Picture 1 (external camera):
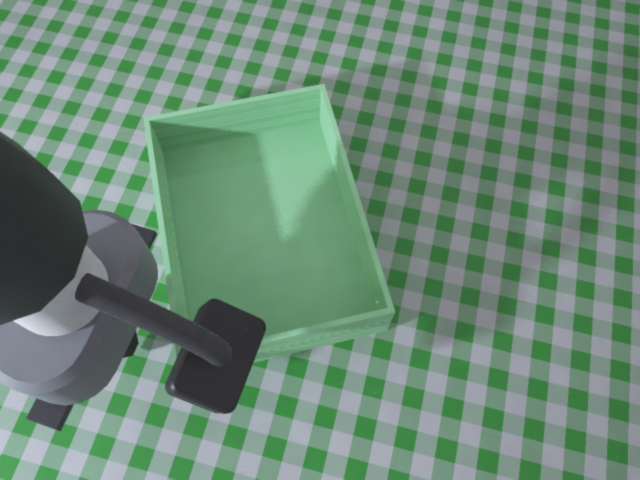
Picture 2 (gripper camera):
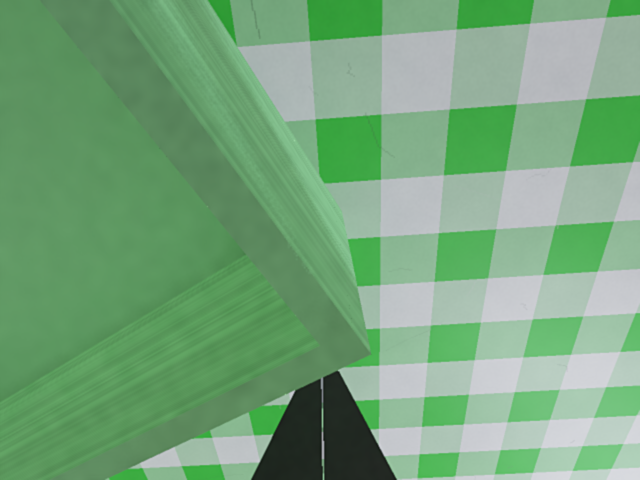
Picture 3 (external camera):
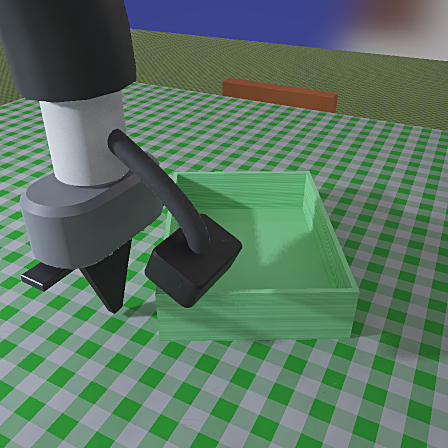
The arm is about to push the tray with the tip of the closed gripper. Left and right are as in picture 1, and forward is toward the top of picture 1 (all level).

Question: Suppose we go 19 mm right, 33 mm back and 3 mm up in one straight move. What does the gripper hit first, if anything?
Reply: Nothing
